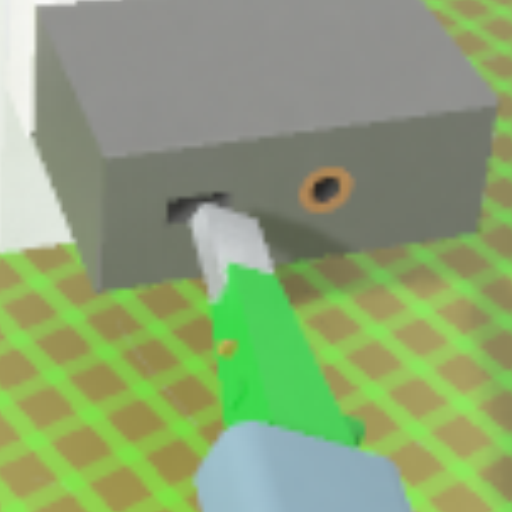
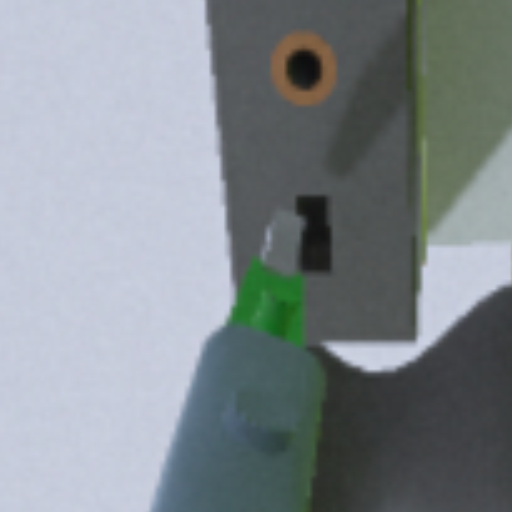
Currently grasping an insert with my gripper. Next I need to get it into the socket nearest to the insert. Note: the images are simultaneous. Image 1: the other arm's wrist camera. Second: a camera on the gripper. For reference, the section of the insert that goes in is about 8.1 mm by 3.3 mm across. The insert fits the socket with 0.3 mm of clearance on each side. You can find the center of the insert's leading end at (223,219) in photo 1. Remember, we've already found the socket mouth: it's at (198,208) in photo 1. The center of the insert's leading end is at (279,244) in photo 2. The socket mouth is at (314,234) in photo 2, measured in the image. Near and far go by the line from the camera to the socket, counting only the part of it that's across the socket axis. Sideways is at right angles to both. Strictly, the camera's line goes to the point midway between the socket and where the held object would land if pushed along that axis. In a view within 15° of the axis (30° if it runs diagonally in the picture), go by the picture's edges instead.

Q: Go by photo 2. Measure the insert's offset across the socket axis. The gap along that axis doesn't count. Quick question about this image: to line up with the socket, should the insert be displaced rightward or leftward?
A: It should be displaced rightward.

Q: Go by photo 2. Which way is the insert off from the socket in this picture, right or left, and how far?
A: Left, 3.4 mm

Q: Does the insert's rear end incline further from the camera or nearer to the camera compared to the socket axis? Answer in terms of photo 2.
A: Further

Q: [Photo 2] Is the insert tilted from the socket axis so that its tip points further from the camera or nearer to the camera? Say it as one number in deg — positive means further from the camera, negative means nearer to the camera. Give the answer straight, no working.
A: -7

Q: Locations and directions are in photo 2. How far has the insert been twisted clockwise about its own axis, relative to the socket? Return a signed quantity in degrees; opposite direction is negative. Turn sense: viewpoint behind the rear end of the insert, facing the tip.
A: 24

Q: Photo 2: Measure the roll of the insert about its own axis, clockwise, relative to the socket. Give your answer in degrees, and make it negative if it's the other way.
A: 24

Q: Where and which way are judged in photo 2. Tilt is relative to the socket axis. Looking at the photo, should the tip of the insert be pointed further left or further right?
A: It should be pointed further right.

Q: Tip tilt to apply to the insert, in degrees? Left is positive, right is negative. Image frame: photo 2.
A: -3°
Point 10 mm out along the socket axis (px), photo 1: (223,256)
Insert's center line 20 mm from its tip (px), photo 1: (254,326)
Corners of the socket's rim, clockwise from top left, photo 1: (167,200), (231,191), (229,215), (165,225)
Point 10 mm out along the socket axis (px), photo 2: (307,258)
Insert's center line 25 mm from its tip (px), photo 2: (258,344)
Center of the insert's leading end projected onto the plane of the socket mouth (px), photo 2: (285,228)
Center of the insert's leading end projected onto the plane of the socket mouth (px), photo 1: (206,186)

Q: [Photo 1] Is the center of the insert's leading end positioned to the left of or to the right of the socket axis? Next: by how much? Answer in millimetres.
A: Right, 2.2 mm

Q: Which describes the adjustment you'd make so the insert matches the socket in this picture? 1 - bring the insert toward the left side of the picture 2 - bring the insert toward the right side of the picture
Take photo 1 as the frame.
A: 1

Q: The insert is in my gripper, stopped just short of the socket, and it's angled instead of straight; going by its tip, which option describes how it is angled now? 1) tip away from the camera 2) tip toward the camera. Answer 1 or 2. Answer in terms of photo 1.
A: 1
